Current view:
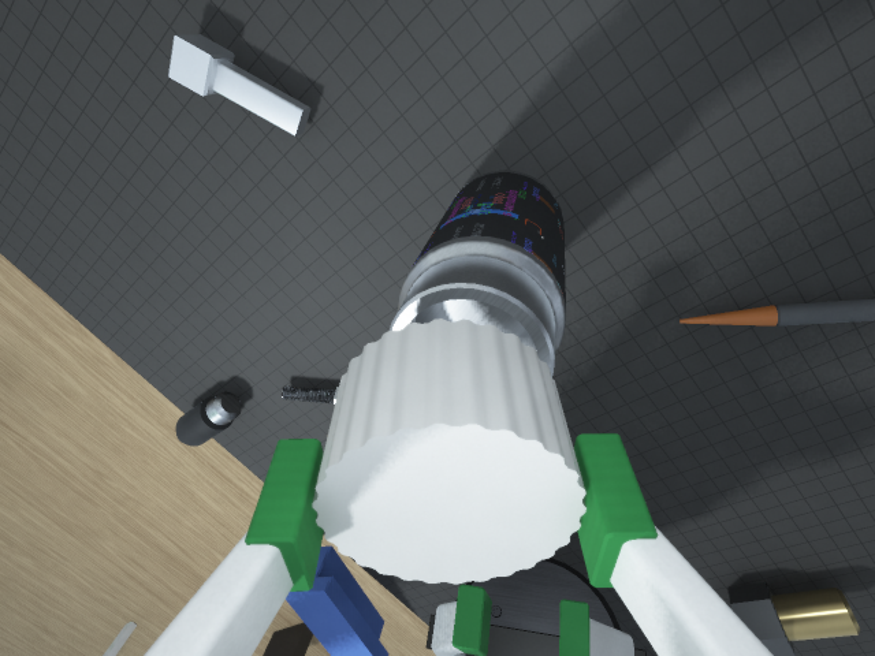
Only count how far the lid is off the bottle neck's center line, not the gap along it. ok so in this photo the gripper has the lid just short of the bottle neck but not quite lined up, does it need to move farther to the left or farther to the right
farther to the right
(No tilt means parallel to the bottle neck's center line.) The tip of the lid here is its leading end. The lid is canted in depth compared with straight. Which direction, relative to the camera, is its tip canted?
Toward the camera
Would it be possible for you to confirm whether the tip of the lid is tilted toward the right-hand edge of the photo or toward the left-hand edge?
It is tilted toward the left-hand edge.
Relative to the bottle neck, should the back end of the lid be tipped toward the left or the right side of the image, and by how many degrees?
Toward the left side, 13 degrees
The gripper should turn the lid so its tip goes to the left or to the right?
So the tip goes to the right.
